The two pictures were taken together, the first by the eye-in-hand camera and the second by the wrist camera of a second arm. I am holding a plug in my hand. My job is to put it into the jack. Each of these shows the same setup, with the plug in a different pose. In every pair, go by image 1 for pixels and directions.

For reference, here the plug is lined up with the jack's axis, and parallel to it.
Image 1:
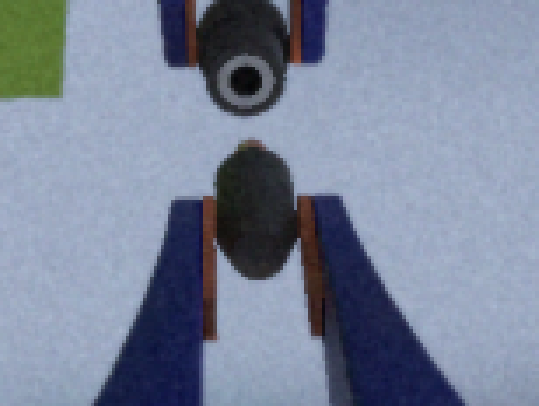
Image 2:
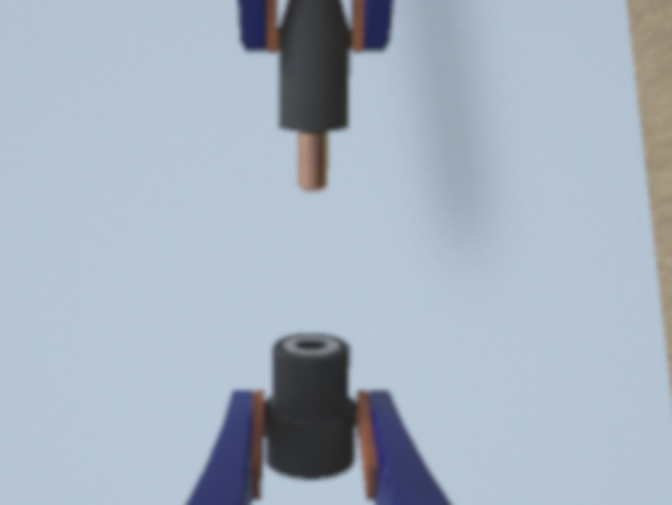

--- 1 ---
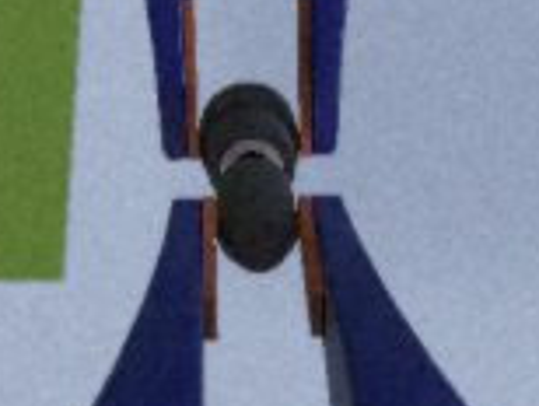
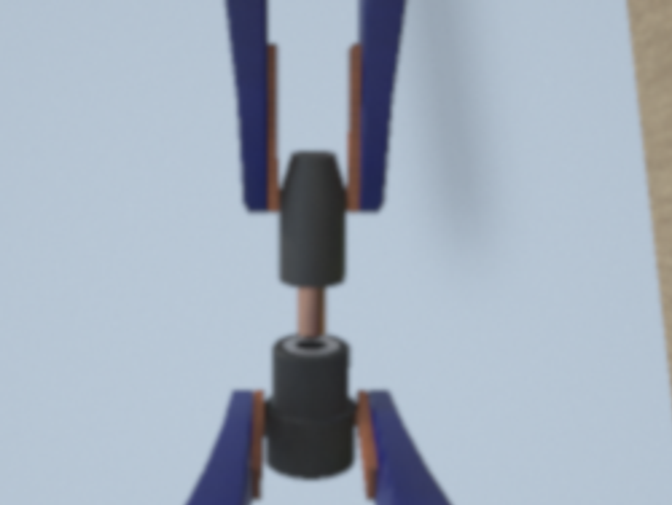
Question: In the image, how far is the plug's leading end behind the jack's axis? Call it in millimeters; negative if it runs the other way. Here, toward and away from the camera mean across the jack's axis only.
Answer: 0.0
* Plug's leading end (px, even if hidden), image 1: [251, 172]
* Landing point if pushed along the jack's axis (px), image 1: [251, 169]

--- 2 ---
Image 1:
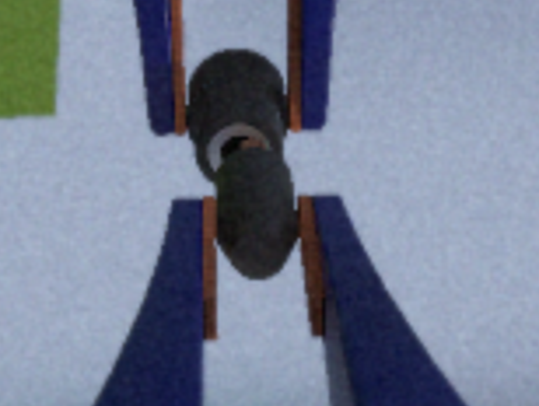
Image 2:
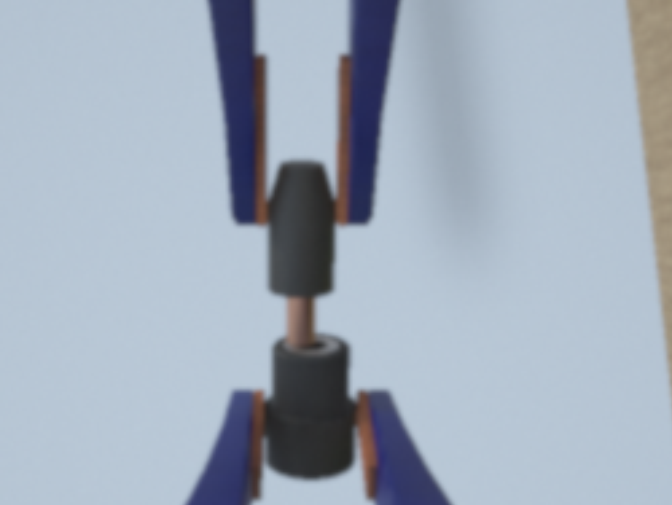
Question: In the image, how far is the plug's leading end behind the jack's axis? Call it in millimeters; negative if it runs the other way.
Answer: -0.1
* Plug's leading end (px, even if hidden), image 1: [251, 151]
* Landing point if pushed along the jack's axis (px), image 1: [251, 151]
